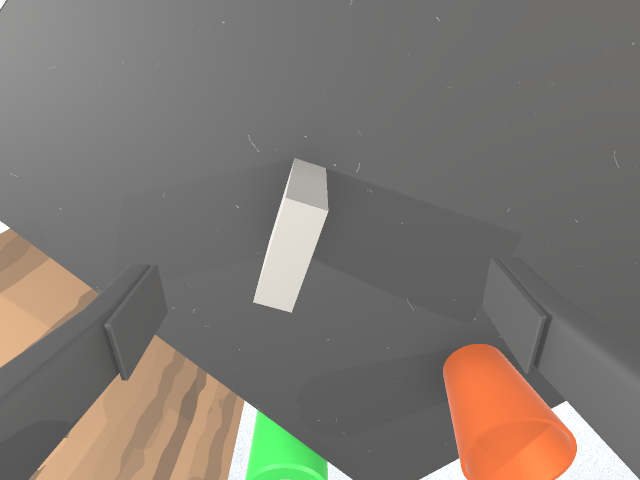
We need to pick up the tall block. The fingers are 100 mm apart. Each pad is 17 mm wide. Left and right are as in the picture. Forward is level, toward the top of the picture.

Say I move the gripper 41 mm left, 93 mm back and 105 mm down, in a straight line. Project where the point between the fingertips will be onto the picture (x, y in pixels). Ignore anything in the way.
(258, 321)

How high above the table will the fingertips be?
72 mm

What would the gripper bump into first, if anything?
Nothing

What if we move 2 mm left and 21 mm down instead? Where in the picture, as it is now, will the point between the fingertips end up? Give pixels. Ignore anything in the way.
(318, 254)

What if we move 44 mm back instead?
(323, 390)

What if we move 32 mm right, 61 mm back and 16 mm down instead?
(399, 391)

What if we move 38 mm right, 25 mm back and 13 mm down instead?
(426, 323)
